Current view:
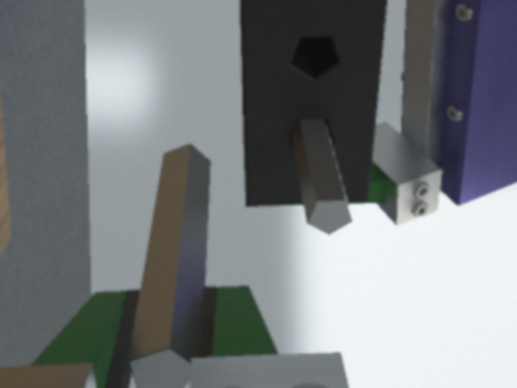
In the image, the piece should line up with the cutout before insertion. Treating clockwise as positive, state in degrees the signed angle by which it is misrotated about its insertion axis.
-22°

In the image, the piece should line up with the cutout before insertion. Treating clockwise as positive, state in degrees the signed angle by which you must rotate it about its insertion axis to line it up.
+22°

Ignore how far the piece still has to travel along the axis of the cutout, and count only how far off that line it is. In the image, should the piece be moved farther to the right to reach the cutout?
Yes

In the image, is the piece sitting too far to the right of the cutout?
No

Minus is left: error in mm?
-32.6 mm

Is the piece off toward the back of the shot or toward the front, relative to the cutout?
Toward the back
